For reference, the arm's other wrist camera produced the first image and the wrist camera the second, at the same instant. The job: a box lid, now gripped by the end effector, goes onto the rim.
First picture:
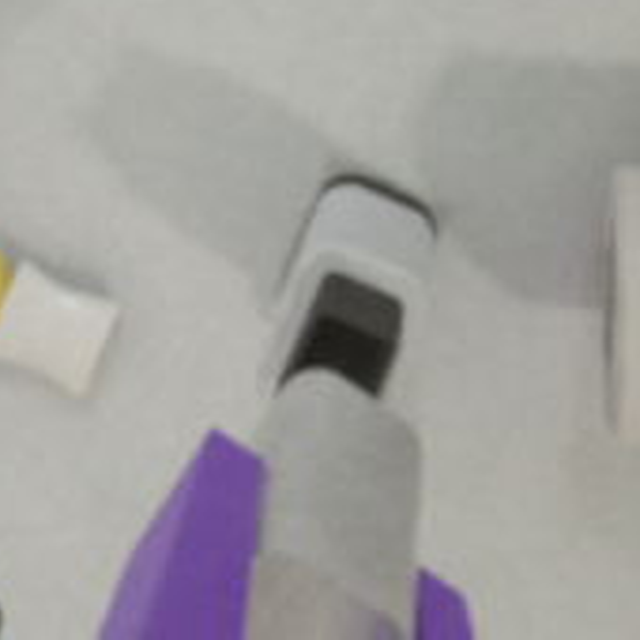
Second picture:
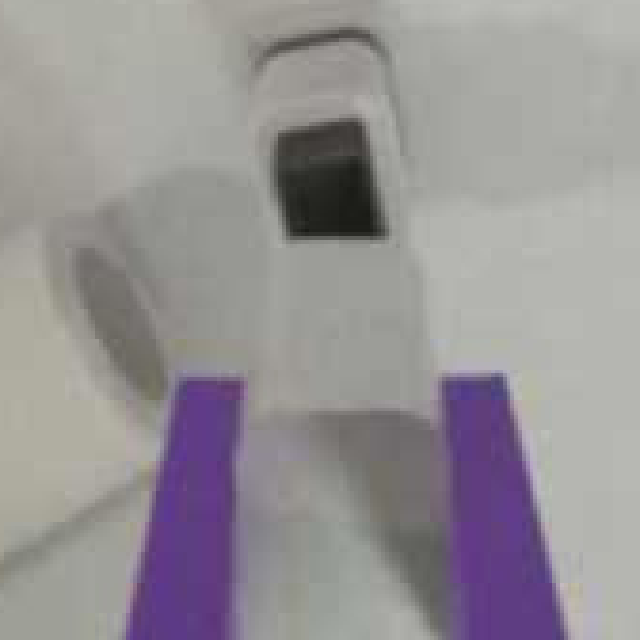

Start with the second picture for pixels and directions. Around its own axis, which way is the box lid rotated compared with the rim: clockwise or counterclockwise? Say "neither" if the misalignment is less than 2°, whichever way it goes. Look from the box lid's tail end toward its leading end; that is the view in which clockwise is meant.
clockwise
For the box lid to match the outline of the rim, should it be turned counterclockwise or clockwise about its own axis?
counterclockwise
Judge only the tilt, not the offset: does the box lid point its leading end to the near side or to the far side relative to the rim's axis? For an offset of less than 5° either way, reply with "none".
none
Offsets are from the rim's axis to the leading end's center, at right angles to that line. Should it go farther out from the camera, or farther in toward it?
Farther in toward the camera, 1.7 mm.
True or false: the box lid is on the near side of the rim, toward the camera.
False
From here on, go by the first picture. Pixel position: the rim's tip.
(333, 383)
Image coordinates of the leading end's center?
(313, 485)
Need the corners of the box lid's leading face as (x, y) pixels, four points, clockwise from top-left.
(306, 352), (440, 443), (321, 616), (188, 526)
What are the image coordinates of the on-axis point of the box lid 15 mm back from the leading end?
(295, 577)
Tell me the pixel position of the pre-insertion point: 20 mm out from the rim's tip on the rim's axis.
(315, 477)
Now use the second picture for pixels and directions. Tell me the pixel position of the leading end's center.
(340, 348)
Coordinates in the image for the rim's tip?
(332, 225)
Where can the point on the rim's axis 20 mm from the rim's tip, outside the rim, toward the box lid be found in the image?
(332, 309)
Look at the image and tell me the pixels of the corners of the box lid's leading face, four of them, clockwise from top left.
(254, 239), (424, 237), (426, 456), (259, 457)
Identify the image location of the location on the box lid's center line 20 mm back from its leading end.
(342, 468)
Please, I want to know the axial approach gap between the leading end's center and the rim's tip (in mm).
24.6
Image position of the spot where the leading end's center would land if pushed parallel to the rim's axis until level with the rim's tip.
(339, 240)
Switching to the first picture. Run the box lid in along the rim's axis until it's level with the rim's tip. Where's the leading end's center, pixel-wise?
(336, 368)
